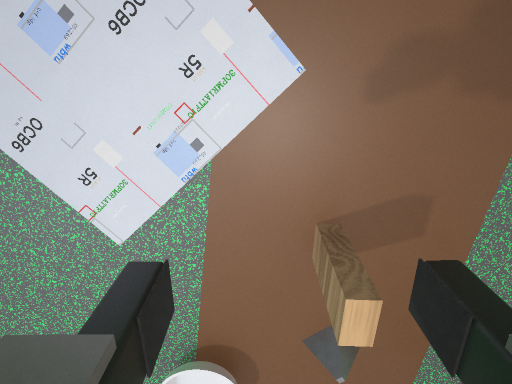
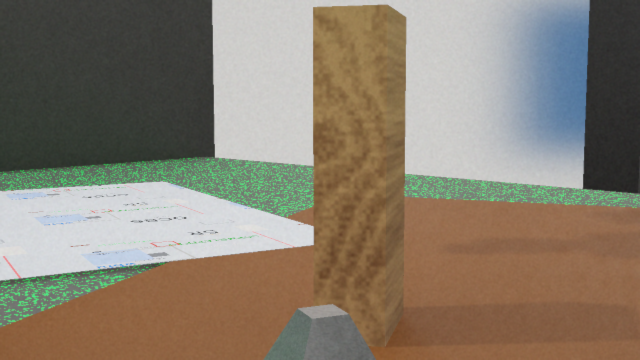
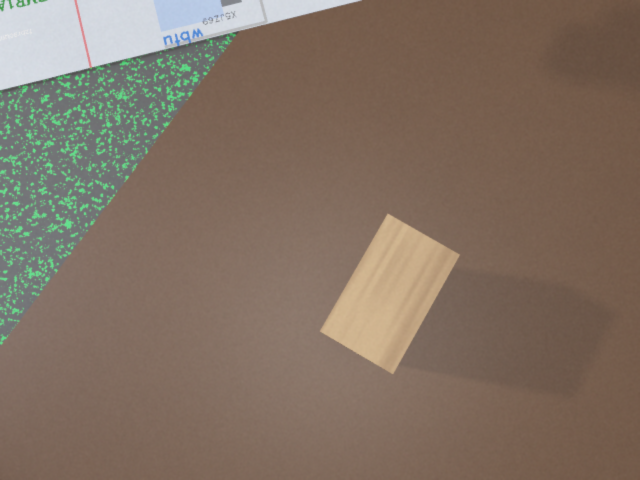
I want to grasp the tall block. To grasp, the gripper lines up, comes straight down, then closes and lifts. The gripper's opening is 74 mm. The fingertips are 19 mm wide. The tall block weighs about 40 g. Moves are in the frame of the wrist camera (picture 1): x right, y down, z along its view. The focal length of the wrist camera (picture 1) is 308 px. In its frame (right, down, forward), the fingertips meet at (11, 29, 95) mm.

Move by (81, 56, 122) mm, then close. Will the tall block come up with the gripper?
No.
